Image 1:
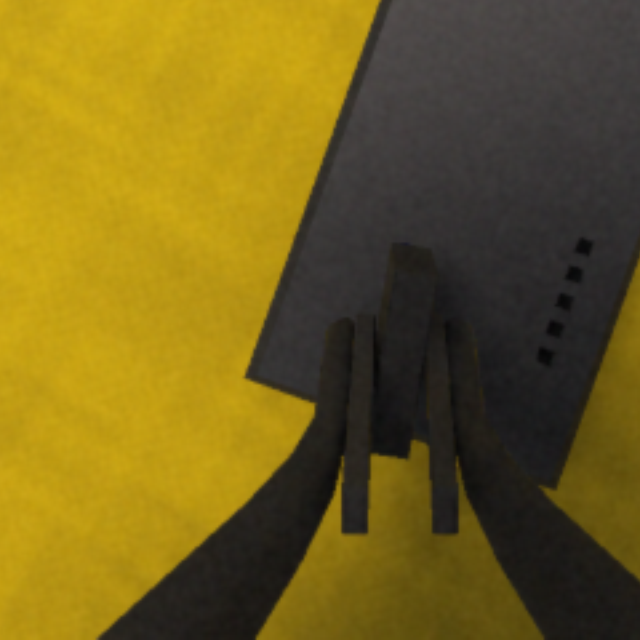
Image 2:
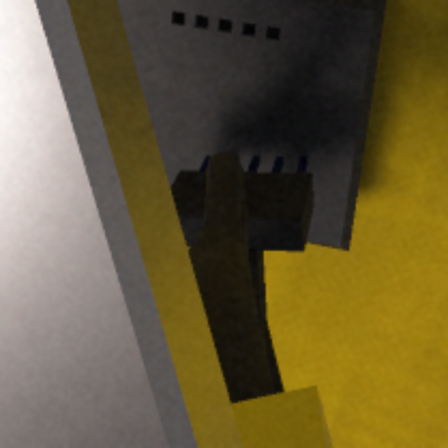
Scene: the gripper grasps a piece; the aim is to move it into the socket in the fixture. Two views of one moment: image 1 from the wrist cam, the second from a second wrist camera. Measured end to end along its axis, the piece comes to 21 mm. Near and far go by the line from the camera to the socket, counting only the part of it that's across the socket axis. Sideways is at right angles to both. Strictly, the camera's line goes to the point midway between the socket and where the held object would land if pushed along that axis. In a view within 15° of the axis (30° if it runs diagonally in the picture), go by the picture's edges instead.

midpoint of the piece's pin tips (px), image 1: [394, 305]
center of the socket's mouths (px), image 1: [565, 302]
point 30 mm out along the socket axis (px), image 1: [614, 392]
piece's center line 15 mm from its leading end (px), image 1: [399, 346]
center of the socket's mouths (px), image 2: [225, 26]
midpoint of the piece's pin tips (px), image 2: [256, 159]
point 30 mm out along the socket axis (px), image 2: [172, 115]
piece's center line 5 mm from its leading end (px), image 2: [250, 174]
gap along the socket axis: 1.4 mm
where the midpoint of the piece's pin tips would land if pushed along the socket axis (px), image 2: [258, 154]
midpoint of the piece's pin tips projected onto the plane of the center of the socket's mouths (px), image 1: [394, 301]
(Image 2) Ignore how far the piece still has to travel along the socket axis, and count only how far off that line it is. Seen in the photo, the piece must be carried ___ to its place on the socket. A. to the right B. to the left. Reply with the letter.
B
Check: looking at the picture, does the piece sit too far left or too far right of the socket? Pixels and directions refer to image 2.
Too far right
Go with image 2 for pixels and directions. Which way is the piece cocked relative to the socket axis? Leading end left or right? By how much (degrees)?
1° right
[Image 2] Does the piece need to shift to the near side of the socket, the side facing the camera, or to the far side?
near
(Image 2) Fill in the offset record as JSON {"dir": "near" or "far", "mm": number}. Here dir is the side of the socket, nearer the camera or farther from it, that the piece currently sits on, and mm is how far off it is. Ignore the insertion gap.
{"dir": "far", "mm": 16.5}
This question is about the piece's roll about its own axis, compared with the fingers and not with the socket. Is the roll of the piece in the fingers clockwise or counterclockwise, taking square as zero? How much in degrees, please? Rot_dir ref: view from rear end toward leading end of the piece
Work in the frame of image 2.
10° clockwise
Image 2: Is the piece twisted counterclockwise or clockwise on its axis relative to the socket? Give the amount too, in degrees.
10° counterclockwise
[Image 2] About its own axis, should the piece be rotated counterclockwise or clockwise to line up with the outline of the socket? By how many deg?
10° clockwise
